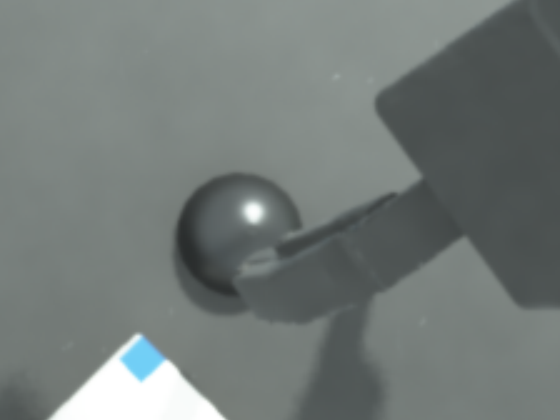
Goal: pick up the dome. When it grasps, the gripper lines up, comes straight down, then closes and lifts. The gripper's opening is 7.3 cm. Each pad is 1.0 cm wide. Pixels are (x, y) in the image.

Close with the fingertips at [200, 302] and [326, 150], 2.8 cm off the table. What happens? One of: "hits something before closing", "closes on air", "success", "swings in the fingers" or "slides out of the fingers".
closes on air
